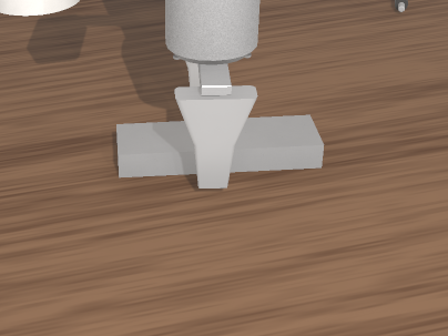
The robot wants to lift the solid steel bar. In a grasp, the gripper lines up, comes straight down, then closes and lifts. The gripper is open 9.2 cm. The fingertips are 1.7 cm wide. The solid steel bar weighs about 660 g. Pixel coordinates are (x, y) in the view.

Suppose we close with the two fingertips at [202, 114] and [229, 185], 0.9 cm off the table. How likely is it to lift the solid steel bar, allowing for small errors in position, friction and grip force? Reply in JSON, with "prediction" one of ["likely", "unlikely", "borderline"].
{"prediction": "likely"}
